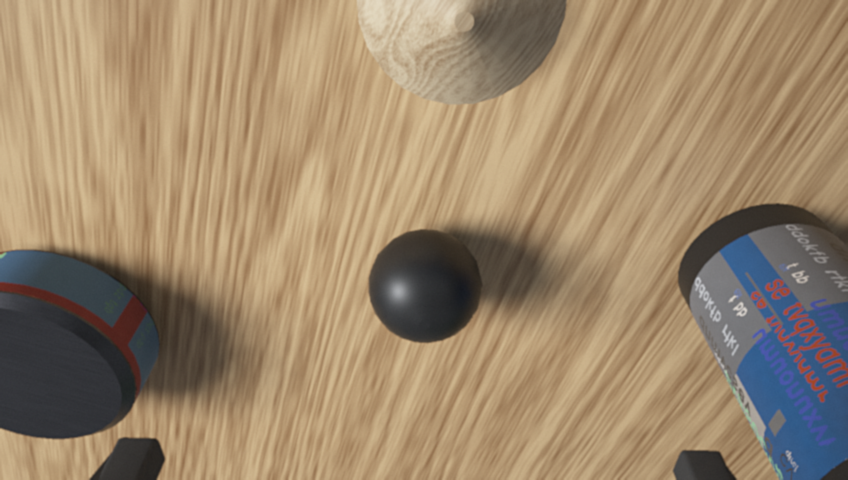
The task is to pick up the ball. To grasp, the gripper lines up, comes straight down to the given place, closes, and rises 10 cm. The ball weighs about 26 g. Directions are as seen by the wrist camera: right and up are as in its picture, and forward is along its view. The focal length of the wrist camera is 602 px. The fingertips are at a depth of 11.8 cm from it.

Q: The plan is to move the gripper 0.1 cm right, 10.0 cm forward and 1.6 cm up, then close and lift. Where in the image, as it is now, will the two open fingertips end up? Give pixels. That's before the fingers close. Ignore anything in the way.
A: [284, 307] and [561, 313]

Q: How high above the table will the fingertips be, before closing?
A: 3.7 cm

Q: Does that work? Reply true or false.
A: false

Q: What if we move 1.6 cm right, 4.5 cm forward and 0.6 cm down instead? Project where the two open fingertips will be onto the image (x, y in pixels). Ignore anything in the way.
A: [296, 413] and [665, 421]
